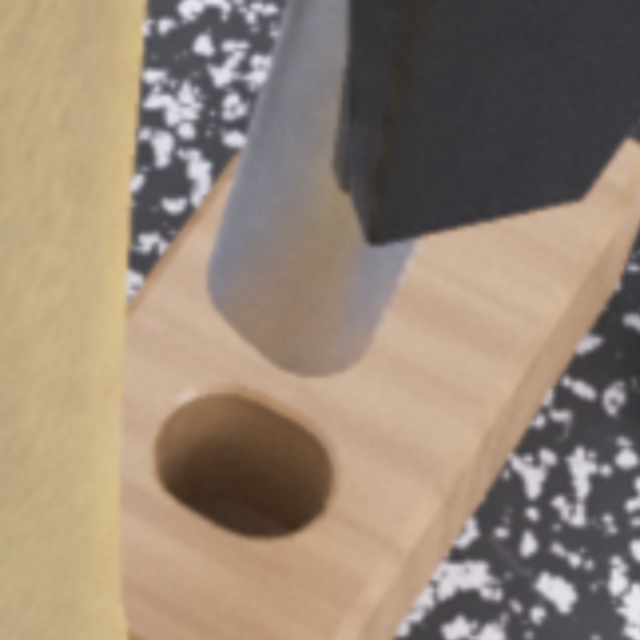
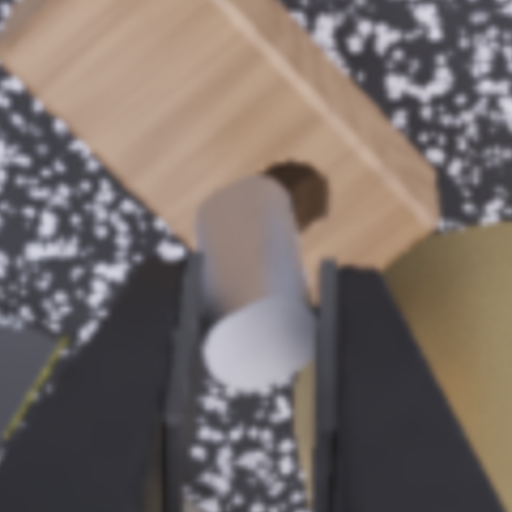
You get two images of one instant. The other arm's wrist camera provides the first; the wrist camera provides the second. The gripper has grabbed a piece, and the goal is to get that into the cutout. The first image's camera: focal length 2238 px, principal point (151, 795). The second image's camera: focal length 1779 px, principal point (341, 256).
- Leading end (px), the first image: (292, 298)
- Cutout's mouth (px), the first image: (243, 461)
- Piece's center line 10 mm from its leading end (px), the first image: (323, 216)
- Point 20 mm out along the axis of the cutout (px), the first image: (258, 298)
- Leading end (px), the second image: (242, 216)
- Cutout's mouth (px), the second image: (282, 204)
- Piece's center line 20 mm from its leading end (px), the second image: (253, 284)
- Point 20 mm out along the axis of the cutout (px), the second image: (277, 281)
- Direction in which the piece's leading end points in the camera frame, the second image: [-0.11, -0.39, 0.92]
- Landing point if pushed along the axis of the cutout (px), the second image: (247, 174)
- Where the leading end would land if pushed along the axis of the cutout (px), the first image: (281, 392)

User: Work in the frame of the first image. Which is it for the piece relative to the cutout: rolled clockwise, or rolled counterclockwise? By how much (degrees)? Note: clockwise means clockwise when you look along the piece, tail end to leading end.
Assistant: Clockwise, 13 deg

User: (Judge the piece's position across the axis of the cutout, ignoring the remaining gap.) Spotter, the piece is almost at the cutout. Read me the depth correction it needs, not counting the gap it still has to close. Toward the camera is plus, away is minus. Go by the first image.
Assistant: +5.7 mm

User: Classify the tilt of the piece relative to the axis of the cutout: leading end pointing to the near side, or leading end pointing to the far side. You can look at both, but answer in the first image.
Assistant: Far side

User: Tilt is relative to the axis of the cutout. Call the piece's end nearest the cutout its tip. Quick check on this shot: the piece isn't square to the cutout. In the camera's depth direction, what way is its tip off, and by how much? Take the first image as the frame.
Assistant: Away from the camera, 3°

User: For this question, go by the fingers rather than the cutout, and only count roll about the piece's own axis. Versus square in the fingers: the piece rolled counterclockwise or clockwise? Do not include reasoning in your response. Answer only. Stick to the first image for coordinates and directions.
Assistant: Counterclockwise

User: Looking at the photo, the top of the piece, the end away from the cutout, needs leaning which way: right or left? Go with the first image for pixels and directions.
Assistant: left

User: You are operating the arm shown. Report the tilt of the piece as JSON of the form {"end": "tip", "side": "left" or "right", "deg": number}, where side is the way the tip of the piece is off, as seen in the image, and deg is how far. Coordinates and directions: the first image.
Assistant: {"end": "tip", "side": "left", "deg": 8}
